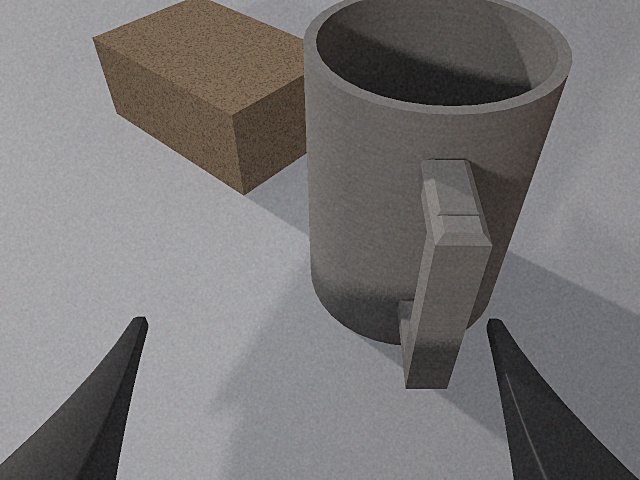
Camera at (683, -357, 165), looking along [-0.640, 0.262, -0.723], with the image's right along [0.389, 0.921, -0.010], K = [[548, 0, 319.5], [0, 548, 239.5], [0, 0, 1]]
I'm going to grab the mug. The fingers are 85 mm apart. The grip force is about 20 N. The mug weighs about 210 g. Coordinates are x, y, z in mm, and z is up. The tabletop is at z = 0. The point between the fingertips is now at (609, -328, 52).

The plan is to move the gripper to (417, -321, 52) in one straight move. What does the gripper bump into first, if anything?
The mug

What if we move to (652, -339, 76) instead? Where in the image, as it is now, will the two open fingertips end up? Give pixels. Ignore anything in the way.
(95, 458) and (616, 463)
